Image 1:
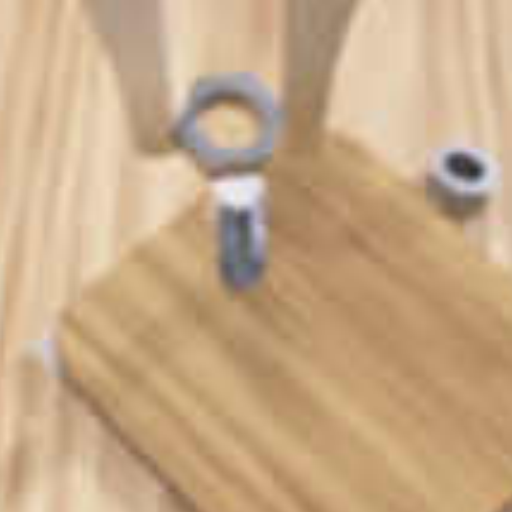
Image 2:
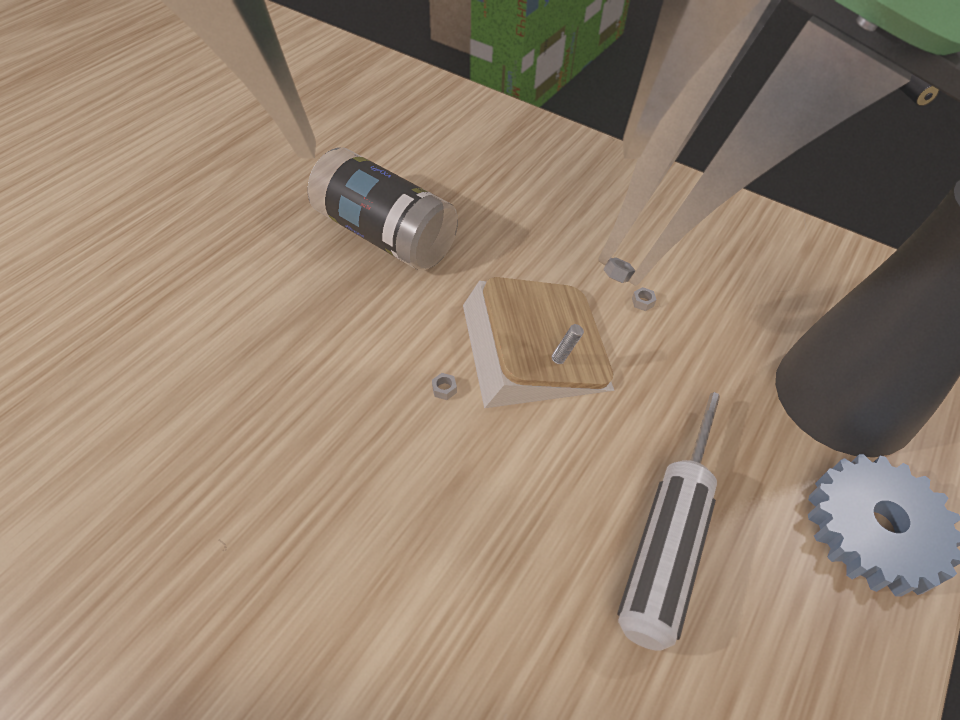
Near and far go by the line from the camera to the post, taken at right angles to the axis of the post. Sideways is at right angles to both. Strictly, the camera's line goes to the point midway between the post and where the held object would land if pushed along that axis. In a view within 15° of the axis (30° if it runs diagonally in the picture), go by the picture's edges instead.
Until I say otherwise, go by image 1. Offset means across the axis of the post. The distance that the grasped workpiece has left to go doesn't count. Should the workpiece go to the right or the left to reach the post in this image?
The right

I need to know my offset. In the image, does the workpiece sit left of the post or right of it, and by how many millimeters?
Left of it, 1 mm

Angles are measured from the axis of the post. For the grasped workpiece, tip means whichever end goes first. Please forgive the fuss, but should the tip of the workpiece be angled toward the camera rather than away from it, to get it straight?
Yes

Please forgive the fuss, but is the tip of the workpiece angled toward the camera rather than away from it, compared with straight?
No

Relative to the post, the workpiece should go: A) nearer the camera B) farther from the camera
B

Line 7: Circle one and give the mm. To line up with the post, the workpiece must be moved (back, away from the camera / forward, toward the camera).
Back, away from the camera, 10 mm

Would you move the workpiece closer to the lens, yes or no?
No

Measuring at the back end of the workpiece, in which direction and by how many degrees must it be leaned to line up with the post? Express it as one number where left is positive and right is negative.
+6°

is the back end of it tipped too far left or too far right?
right

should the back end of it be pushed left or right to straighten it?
left
